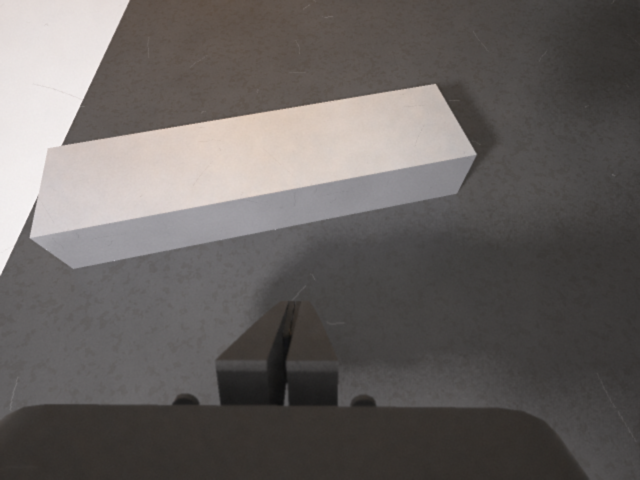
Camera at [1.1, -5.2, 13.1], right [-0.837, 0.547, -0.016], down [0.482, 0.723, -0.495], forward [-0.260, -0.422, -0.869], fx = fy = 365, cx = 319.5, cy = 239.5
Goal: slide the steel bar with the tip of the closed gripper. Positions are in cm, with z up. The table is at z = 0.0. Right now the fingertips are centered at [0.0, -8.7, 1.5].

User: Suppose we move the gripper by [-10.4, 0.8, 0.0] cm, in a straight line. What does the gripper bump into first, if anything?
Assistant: Nothing

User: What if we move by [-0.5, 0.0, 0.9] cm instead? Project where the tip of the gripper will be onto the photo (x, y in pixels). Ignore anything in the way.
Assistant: [305, 304]
